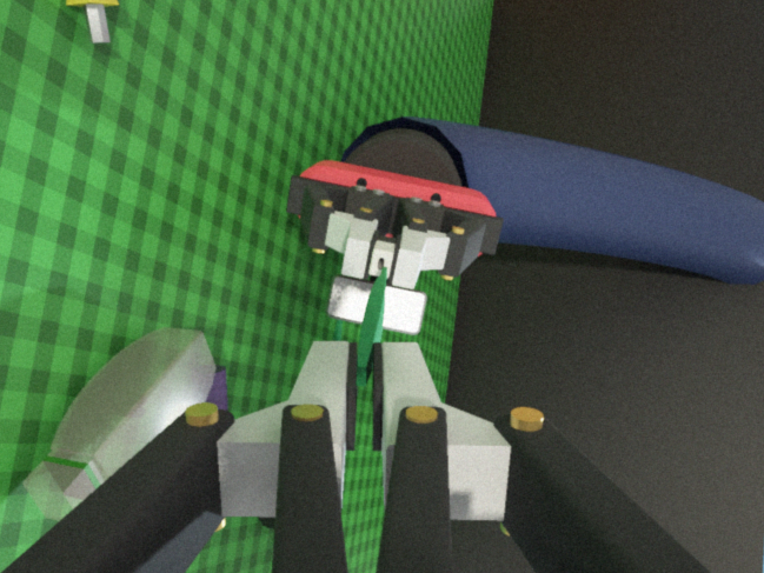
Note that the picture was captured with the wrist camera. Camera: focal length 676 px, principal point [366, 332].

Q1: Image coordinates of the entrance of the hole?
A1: [380, 263]

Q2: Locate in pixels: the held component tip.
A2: [384, 271]

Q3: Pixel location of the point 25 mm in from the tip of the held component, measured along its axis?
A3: [380, 292]

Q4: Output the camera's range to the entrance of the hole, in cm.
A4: 21.4 cm

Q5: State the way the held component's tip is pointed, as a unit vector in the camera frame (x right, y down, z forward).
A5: [0.08, -0.30, 0.95]

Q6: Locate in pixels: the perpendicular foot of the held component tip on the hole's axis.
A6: [379, 270]

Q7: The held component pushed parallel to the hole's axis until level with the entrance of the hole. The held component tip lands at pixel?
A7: [386, 265]

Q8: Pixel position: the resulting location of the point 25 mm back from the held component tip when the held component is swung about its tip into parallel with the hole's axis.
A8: [379, 295]

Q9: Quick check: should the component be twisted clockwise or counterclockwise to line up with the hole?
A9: clockwise

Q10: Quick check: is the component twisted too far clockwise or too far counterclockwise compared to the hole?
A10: counterclockwise

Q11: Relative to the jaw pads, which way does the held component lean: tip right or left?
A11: right

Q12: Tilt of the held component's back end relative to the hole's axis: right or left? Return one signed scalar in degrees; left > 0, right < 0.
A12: 0

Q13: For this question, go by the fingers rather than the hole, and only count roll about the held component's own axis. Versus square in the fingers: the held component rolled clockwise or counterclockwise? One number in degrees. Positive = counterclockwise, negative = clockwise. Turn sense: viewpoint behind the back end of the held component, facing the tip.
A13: 0

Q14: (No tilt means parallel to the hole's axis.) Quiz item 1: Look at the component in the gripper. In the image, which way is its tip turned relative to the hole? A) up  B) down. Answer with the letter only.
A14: B

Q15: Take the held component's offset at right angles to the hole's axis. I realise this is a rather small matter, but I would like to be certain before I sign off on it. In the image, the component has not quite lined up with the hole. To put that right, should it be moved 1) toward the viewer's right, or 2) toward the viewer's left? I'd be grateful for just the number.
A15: 2
